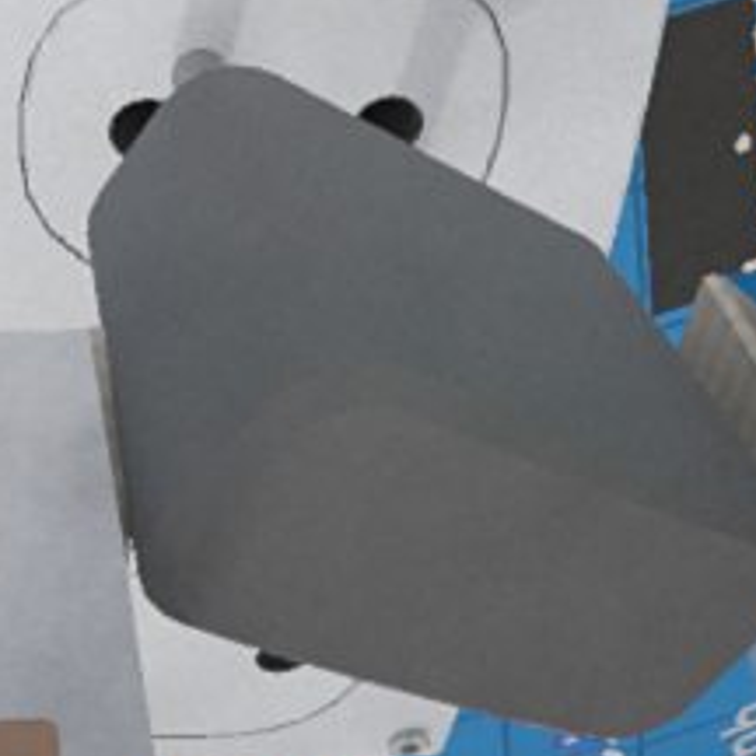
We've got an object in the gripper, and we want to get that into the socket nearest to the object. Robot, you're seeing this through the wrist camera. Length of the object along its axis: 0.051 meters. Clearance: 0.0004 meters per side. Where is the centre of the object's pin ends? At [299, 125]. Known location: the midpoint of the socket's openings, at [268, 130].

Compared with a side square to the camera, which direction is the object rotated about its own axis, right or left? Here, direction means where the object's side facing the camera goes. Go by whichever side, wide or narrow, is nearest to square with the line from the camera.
Left
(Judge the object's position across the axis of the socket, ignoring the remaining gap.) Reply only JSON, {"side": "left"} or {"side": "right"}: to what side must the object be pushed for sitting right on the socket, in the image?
{"side": "left"}
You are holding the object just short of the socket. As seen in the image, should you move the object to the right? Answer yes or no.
No
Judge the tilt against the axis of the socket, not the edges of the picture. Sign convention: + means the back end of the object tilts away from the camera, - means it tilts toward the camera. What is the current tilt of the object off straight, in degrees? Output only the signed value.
-3.5
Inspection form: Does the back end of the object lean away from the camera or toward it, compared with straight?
The back end leans 3.5° toward the camera.
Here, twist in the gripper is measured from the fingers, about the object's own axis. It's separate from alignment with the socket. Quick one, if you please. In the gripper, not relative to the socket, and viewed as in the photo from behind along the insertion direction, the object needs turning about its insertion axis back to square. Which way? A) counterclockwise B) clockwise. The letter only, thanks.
A
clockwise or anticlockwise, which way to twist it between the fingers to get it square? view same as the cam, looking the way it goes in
anticlockwise
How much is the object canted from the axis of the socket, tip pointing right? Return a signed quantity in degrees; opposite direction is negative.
-4.3
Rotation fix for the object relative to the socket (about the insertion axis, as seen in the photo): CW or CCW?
CCW
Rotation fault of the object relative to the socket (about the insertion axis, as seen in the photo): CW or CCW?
CW
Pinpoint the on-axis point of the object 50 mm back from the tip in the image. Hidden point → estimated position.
[511, 581]
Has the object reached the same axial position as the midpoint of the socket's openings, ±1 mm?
Yes
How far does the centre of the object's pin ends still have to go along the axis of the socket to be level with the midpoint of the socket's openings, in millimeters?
0.3 mm
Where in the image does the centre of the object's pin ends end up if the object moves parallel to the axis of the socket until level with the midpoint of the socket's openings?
[298, 122]
